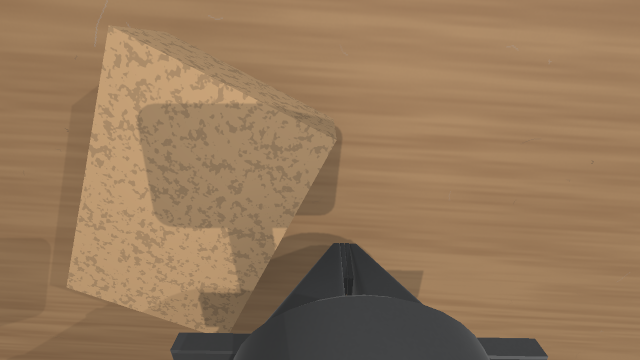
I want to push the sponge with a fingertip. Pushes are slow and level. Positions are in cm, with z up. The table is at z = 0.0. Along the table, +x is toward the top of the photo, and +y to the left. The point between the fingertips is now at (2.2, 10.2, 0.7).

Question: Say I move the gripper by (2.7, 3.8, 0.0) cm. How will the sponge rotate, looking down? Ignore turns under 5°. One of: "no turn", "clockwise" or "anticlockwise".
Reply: anticlockwise

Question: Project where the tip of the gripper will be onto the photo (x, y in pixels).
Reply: (253, 198)

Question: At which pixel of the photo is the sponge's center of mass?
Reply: (199, 203)

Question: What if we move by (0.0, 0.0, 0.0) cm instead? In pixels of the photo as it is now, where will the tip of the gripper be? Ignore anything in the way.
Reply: (343, 251)

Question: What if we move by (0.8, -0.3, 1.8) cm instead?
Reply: (355, 266)
